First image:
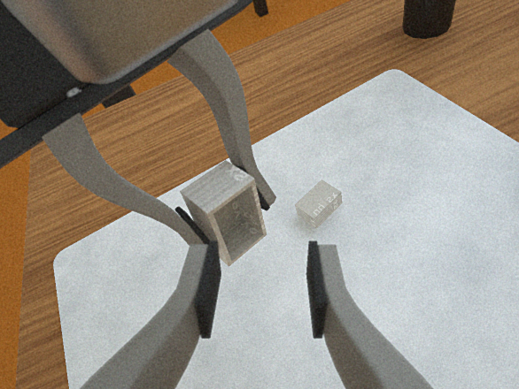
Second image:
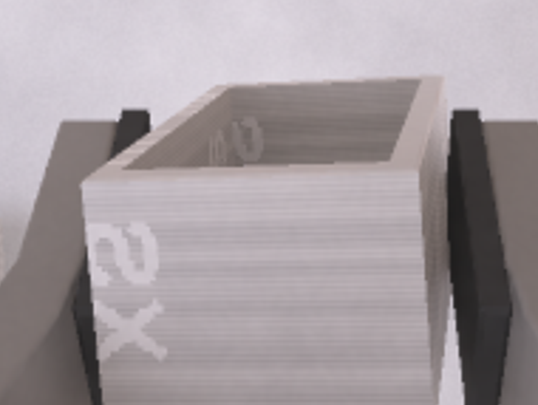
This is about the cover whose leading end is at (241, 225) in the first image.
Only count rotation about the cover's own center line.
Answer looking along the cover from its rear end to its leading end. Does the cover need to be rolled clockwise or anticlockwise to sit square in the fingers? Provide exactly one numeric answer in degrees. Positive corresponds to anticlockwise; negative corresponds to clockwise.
-8.7
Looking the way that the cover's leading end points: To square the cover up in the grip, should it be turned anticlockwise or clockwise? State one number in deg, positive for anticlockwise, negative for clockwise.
-8.7
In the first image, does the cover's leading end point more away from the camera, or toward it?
toward
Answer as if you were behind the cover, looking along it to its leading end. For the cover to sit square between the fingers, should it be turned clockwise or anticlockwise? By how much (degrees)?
clockwise, 8.7°
